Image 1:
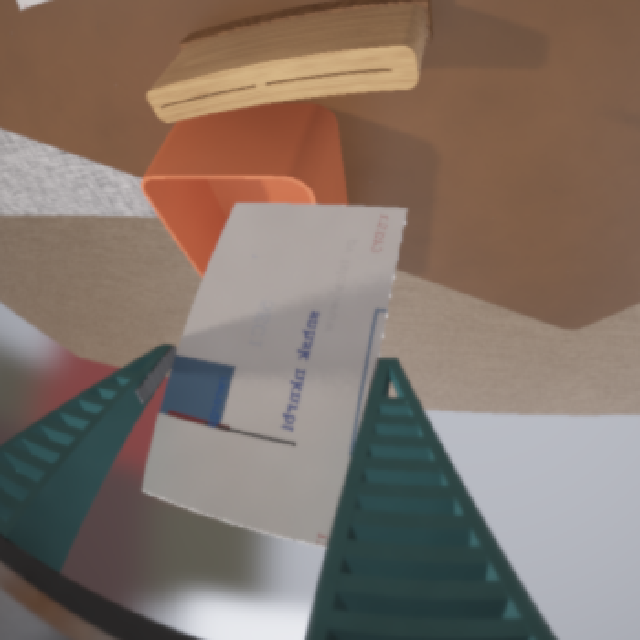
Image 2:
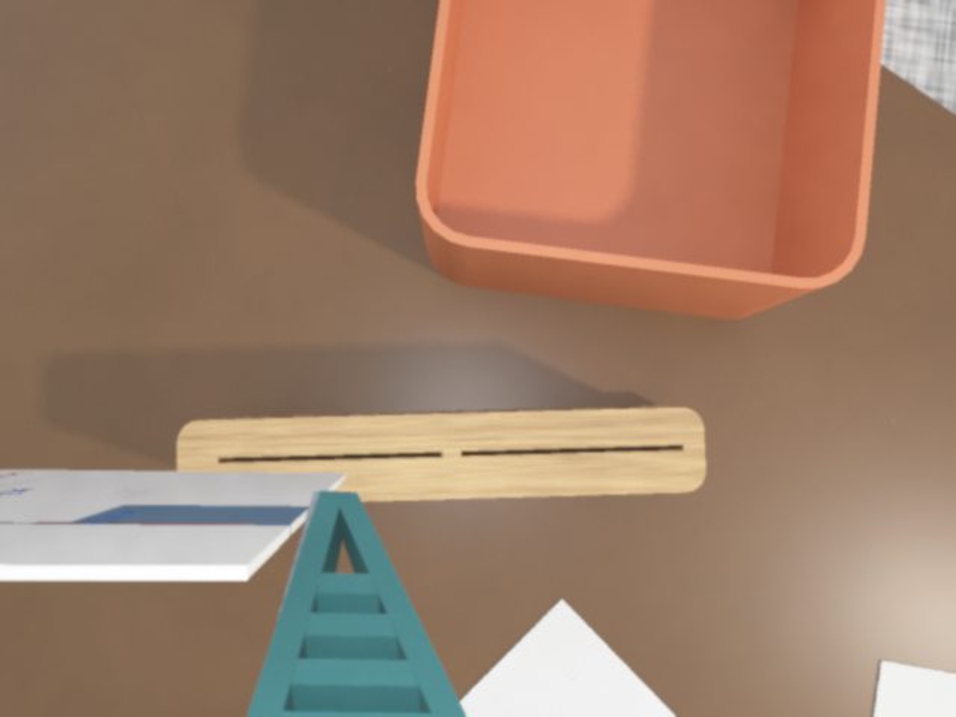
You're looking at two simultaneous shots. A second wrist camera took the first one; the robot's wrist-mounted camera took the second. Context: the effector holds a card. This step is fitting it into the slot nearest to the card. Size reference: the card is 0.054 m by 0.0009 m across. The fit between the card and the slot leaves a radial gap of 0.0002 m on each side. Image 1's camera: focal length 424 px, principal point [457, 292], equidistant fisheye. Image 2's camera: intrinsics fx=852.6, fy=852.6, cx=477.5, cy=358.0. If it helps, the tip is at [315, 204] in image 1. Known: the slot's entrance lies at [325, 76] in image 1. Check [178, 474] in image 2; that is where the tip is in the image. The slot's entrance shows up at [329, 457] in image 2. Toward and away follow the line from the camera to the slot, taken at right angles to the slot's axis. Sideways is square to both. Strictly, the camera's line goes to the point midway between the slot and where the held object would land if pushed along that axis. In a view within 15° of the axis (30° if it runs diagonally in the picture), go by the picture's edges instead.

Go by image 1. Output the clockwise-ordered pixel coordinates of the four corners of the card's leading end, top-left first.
[239, 202], [402, 207], [402, 209], [241, 204]

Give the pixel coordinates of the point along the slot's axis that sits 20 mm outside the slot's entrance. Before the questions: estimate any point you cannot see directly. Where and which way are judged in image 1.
[312, 105]

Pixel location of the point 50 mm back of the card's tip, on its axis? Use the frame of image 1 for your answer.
[263, 371]

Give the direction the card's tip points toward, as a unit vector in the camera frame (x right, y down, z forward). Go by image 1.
[0.09, -0.87, 0.48]

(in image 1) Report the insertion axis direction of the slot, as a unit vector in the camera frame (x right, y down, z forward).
[0.03, -0.88, 0.47]

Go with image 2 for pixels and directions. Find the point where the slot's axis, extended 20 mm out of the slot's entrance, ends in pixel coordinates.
[315, 460]

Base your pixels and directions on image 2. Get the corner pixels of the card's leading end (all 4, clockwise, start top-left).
[15, 469], [337, 473], [337, 478], [14, 475]

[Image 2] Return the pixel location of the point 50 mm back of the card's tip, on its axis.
[48, 508]

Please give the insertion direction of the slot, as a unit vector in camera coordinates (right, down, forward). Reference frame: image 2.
[-0.02, 0.08, 1.00]

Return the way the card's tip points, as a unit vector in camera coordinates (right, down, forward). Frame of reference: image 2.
[-0.08, 0.06, 0.99]

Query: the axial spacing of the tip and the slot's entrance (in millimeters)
69 mm

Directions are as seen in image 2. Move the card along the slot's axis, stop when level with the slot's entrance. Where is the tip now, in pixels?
[272, 458]

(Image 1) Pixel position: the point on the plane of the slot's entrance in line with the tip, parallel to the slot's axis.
[358, 72]

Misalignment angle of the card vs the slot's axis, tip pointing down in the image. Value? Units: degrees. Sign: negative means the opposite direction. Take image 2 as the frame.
-1

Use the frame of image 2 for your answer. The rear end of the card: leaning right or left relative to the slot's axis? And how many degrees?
Right, 4 degrees

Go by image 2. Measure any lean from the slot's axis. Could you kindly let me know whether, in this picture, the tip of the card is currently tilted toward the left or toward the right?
The tip is tilted toward the left.
